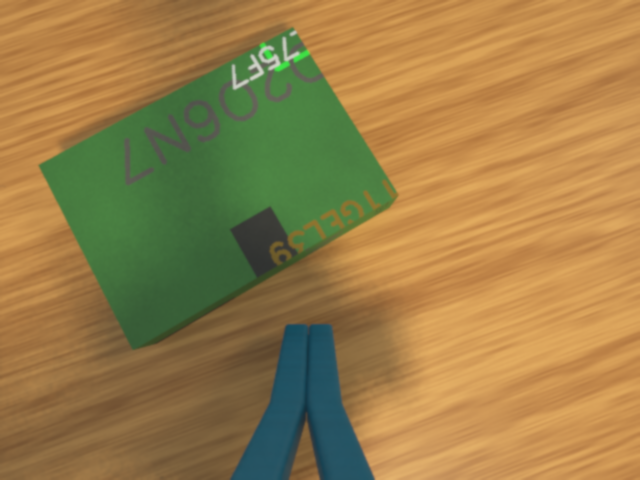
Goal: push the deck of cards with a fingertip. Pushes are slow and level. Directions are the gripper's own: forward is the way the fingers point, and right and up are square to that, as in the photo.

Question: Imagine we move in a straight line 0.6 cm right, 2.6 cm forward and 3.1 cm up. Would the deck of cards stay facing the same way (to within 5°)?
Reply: No
